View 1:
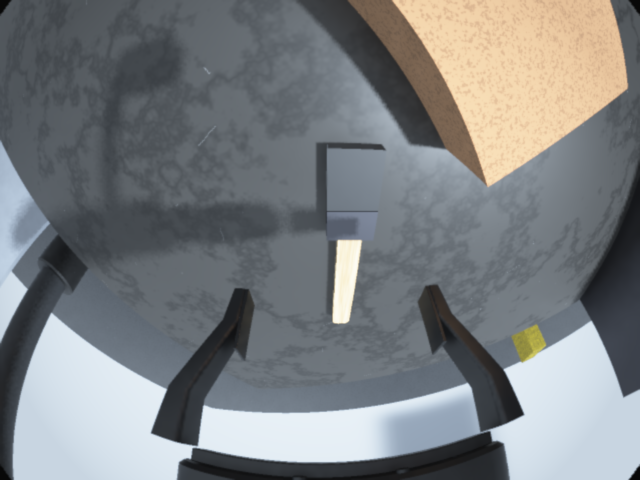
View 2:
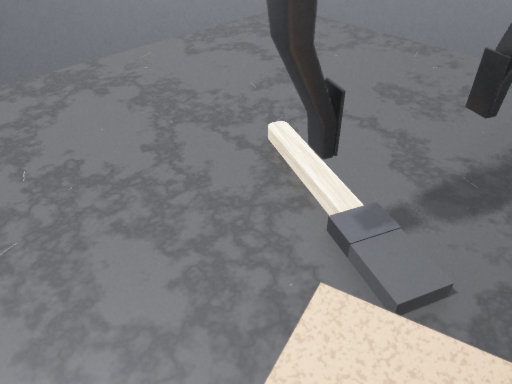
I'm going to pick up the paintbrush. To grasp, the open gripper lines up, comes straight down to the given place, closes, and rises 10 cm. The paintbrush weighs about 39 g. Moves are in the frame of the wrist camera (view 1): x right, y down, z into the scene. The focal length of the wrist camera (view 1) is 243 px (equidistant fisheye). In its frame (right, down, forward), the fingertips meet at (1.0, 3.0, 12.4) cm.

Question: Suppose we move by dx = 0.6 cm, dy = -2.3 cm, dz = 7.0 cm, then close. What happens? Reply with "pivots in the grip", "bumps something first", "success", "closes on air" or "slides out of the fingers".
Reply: success
